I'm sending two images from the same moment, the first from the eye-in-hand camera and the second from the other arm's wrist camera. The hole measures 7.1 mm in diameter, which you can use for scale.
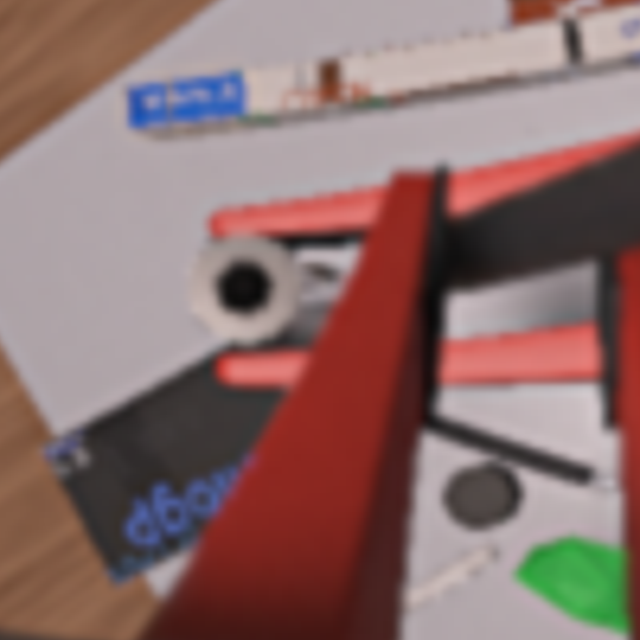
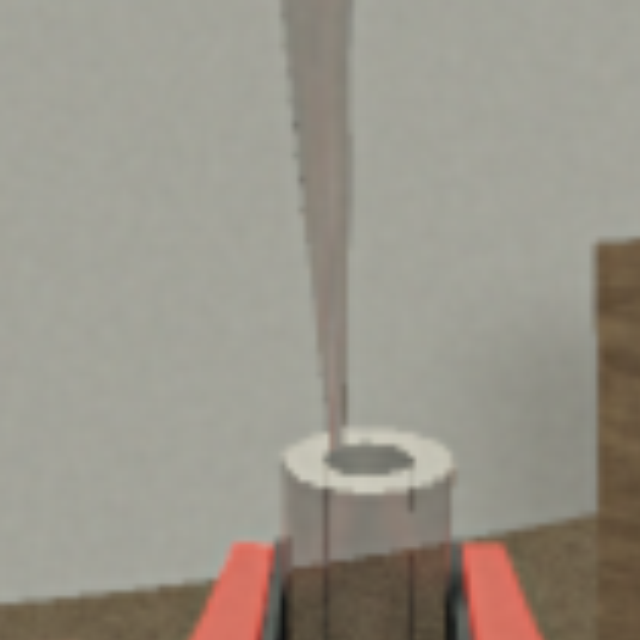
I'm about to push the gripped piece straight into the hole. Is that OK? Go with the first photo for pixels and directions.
Not yet. Tilt the gripped piece's back end 21 deg to the left, pivoting on its tip. Shift the gripped piece 7.8 mm to the left and 1.5 mm toward the top of the picture. Then guide it straight in.
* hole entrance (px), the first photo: [243, 287]
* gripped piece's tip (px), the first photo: [306, 299]
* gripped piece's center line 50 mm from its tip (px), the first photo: [450, 257]
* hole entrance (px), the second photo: [368, 459]
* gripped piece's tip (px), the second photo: [337, 447]
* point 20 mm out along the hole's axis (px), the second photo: [369, 215]
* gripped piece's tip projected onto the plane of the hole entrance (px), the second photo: [337, 497]
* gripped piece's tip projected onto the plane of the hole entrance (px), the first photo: [310, 301]
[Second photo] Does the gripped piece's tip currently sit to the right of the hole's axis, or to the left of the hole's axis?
left
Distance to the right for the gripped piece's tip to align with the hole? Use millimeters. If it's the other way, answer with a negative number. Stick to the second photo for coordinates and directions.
2.3
